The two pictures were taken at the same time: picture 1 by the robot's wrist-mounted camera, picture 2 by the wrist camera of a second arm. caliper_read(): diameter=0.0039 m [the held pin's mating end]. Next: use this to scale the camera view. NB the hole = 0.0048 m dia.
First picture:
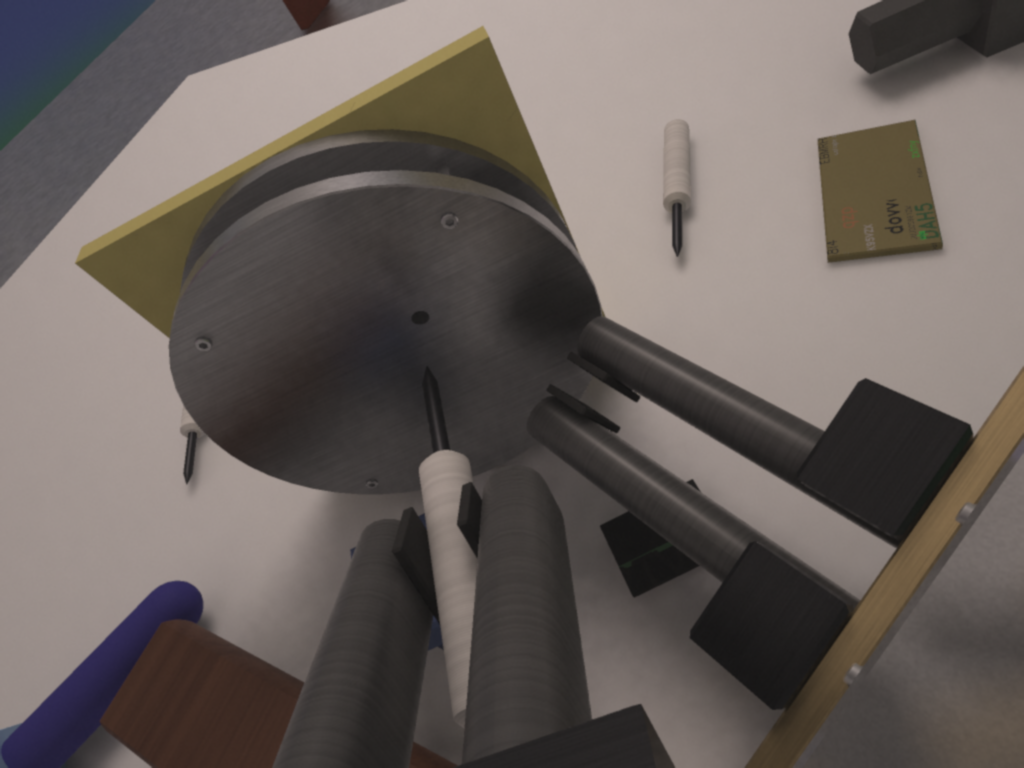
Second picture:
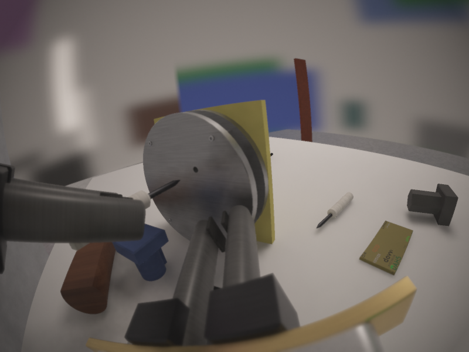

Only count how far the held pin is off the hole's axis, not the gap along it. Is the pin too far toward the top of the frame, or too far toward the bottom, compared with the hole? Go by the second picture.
Too far toward the bottom
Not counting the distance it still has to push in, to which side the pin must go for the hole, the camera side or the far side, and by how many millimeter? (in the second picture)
To the camera side, 2.1 mm.
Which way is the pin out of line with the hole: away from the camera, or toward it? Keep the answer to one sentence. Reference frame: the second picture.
It is out of line away from the camera.
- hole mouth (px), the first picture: (420, 317)
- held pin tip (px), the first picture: (427, 366)
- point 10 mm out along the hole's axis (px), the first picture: (424, 343)
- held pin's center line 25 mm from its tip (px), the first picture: (440, 444)
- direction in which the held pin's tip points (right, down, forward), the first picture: [-0.21, -0.72, 0.66]
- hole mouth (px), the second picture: (195, 169)
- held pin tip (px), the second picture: (180, 180)
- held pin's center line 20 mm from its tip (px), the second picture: (158, 191)
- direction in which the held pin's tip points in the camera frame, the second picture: [0.49, -0.36, 0.80]
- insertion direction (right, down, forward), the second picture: [0.49, -0.36, 0.80]
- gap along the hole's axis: 15.9 mm
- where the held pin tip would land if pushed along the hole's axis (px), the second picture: (194, 172)
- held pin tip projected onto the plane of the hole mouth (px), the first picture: (419, 325)
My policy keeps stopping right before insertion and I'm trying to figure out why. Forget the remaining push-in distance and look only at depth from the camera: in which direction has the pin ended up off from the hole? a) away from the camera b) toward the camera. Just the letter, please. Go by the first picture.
a
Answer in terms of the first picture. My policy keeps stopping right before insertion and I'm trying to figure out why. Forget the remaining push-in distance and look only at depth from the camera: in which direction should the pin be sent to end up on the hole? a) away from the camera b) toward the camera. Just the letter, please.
b
